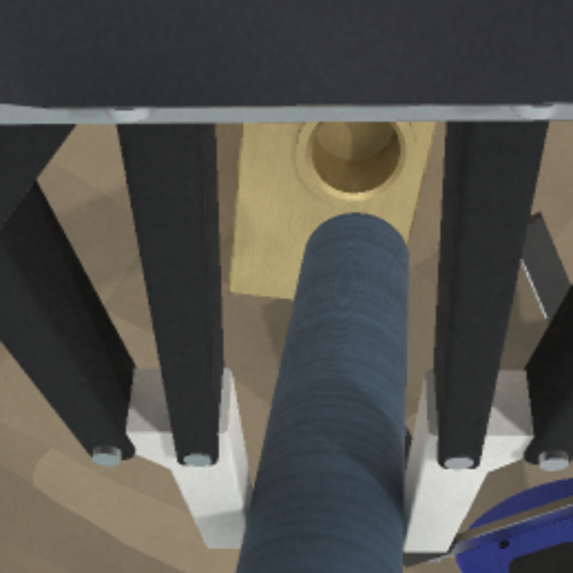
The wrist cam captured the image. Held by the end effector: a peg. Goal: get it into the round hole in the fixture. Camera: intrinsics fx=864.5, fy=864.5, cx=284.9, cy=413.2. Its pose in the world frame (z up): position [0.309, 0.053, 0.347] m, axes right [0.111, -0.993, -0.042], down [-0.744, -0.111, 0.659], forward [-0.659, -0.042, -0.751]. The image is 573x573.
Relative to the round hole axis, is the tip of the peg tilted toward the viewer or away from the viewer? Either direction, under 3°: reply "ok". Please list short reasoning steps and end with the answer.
Tip at (355, 261)
50 mm back along its center line: (344, 358)
If it were straight, that would be at (359, 363)
The difference has a component of 5.2 px toward the viewer
At about 3.09 px/mm, that's 5.2 / 3.09 = 1.7 mm
Its tail end leans asin(1.7 / 50) = 2° that way, so its tip points away from the viewer
Answer: ok

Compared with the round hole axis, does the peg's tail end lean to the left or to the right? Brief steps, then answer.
Tip at (355, 261)
50 mm back along its center line: (344, 358)
If it were straight, that would be at (359, 363)
The difference has a component of 14.9 px to the left
At about 3.92 px/mm, that's 14.9 / 3.92 = 3.8 mm
Its tail end leans asin(3.8 / 50) = 4° that way, so its tip points to the right
Answer: Left

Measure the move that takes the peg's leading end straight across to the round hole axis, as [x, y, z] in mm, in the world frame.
[-1.0, -1.6, 0.0]

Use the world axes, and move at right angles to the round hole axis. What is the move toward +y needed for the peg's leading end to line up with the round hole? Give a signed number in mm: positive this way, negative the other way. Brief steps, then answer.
Move to the right ≈ 1.4 mm, along [0.20, -0.98, 0.00]
Move away from the viewer ≈ 1.3 mm, along [-0.98, -0.20, 0.00]
y: 1.4 × -0.98 + 1.3 × -0.2 = -1.6 mm
Answer: -1.6

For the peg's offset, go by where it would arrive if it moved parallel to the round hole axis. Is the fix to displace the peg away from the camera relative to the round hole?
Yes

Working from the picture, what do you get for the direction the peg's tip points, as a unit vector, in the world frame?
[-0.02, -0.08, -1.00]

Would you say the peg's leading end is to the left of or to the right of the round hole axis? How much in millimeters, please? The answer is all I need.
Left, 1.4 mm

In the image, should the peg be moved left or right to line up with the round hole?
Right

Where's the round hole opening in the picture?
(355, 154)

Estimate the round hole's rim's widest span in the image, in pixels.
90 px

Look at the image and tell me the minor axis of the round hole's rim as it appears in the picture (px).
84 px

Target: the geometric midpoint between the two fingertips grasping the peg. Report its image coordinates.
(326, 523)

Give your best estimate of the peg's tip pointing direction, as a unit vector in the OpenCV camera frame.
[0.12, -0.63, 0.76]

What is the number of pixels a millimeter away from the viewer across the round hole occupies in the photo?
2.6

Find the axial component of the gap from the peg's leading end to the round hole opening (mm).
76.3 mm

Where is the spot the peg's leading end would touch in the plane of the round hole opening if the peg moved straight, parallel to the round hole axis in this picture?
(351, 151)

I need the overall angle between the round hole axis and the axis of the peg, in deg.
5°
